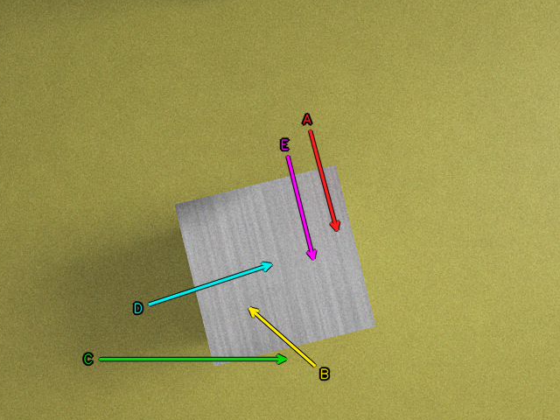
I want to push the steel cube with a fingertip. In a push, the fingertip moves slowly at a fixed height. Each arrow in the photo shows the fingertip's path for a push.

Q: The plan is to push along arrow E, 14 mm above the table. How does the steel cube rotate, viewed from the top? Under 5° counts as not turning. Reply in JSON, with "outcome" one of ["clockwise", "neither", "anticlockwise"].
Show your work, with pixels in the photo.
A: The push goes from (287, 156) to (313, 258).
In the photo, it goes mostly down.
The center of mass is at (275, 265).
The push's line passes right of the center of mass.
Pushing down, right of the center of mass, turns it clockwise.
Answer: {"outcome": "clockwise"}
